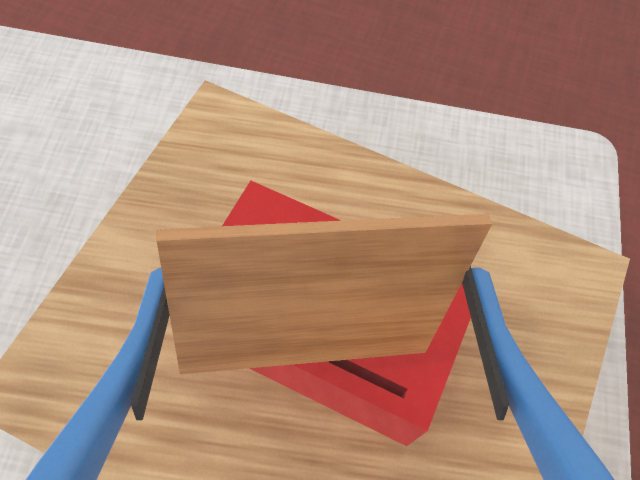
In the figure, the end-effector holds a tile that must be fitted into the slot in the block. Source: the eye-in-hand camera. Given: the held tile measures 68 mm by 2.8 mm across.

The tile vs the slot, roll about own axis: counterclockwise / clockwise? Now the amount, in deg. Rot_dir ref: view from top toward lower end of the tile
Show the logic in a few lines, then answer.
Across its lower end, its midline runs from [180, 369] to [423, 348]
Matched to the slot, that would run from [199, 308] to [421, 412]
So it's rolled about 33° counterclockwise
Answer: Counterclockwise, 33 degrees

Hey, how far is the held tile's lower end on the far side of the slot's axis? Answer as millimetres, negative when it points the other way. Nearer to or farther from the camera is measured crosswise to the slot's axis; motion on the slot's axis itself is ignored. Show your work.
Lower end at [306, 358], slot at [299, 342]
Gap along the axis ≈ 11.0 mm
Pushed straight in, it lands at [305, 368]
Its miss has a component of 25.4 px toward the camera
Scale that way ≈ 3.34 px/mm
Offset = 25.4 / 3.34 = 7.6 mm
Answer: -7.6

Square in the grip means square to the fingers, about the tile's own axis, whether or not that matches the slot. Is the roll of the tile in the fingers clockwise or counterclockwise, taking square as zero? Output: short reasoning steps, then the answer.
Across its lower end, its midline runs from [180, 369] to [423, 348]
Square in the fingers, that would run from [181, 352] to [426, 364]
So it's rolled about 8° counterclockwise
Answer: Counterclockwise

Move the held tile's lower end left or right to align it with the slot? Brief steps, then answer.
Lower end at [306, 358], slot at [299, 342]
Gap along the axis ≈ 11.0 mm
Pushed straight in, it lands at [305, 368]
Its miss has a component of 7.7 px right
Scale that way ≈ 3.4 px/mm
Offset = 7.7 / 3.4 = 2.3 mm
Answer: Left

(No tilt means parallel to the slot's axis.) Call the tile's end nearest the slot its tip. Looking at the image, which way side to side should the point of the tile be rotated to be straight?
Right

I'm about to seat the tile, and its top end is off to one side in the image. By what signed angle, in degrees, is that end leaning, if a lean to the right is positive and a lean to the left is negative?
2°

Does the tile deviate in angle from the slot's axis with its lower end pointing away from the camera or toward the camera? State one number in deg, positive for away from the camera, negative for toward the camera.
-12

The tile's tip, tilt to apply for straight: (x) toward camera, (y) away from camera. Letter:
y
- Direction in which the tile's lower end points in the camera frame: [-0.11, 0.61, 0.78]
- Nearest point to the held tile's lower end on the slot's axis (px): [300, 331]
